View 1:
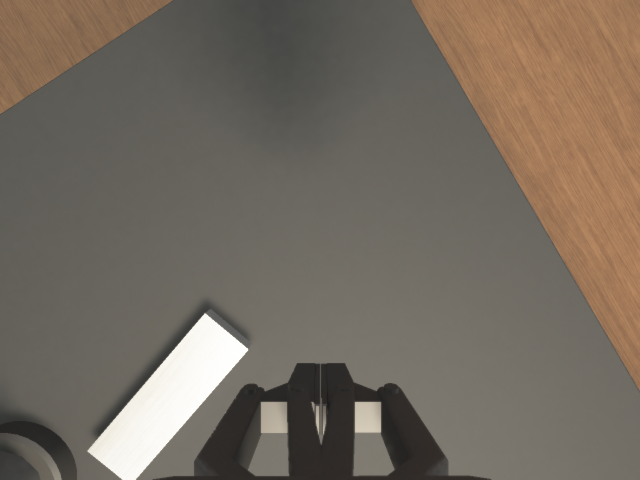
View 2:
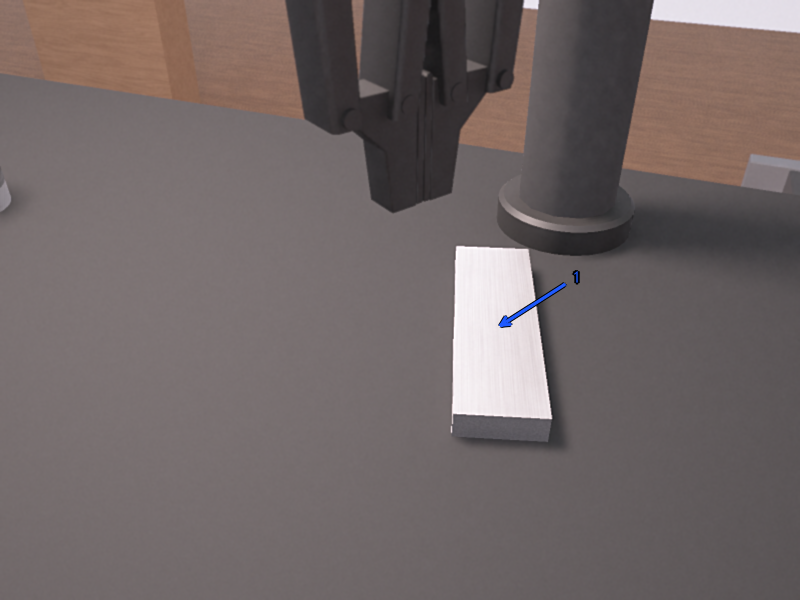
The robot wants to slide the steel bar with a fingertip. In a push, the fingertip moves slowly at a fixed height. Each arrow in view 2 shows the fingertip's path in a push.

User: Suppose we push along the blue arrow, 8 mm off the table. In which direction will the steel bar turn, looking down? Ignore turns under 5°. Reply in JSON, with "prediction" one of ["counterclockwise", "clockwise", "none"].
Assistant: {"prediction": "counterclockwise"}

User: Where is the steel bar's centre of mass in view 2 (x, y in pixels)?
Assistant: (495, 329)
